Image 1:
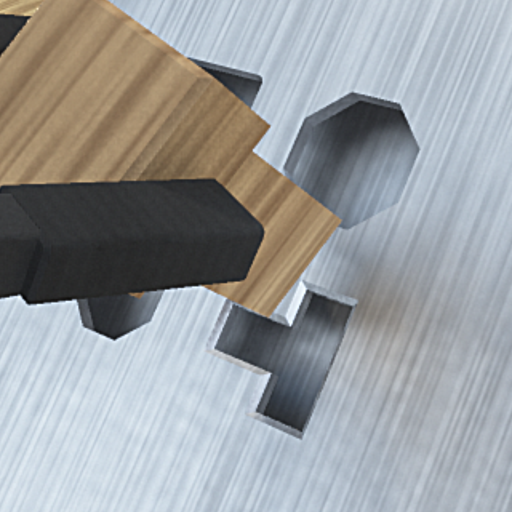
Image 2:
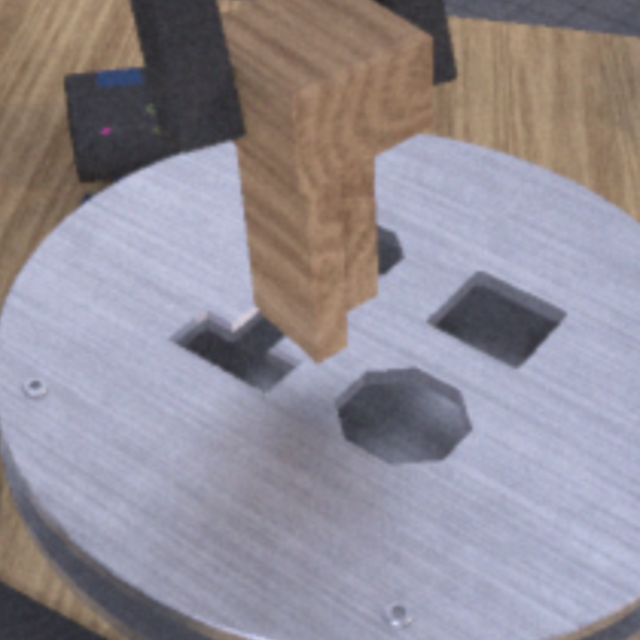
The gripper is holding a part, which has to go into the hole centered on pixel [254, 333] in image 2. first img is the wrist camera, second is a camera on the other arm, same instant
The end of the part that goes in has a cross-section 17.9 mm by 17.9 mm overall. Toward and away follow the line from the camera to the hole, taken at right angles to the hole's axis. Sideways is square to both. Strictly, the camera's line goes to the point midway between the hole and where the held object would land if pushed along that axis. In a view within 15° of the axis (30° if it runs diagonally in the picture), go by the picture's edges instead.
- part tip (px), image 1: (263, 235)
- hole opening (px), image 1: (271, 345)
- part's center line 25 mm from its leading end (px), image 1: (189, 189)
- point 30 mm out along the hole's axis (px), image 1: (169, 293)
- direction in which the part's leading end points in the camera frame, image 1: [0.36, 0.32, 0.88]
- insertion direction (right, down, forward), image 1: [0.44, 0.38, 0.81]
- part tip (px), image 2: (327, 310)
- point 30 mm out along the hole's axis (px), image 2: (257, 198)
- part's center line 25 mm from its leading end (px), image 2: (320, 196)
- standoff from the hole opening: 12.3 mm
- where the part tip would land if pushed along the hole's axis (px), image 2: (323, 363)
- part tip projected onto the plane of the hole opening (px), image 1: (298, 259)
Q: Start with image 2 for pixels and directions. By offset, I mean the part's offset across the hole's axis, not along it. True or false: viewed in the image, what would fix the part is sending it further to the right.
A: False
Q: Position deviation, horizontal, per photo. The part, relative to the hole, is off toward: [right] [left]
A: Right
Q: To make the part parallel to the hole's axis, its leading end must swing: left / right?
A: left
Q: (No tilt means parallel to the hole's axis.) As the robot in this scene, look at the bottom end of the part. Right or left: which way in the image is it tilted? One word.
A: right
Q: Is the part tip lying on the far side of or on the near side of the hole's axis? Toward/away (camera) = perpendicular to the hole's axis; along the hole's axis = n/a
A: near side
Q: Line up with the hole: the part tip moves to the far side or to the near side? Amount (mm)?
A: far side, 6.9 mm
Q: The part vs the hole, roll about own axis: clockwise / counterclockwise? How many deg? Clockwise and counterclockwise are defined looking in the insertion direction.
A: clockwise, 17°
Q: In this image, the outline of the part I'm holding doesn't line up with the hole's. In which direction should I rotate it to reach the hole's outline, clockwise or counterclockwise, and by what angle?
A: Counterclockwise, 17°.
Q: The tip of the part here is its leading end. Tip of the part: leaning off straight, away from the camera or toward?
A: Away
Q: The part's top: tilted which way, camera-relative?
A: Toward the camera.
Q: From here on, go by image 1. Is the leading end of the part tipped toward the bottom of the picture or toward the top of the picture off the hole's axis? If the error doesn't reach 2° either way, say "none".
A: none
